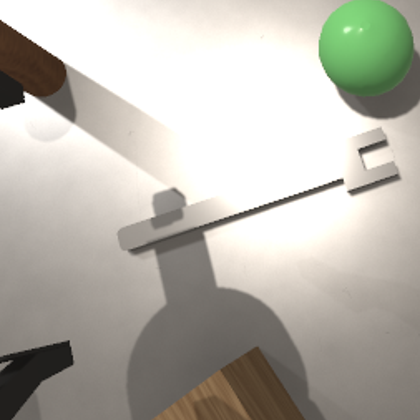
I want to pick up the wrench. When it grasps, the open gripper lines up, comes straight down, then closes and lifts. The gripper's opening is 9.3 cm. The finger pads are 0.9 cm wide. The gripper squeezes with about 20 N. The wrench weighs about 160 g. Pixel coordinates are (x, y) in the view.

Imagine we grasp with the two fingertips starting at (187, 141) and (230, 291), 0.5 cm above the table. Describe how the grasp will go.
It's held firmly, and lifts cleanly.
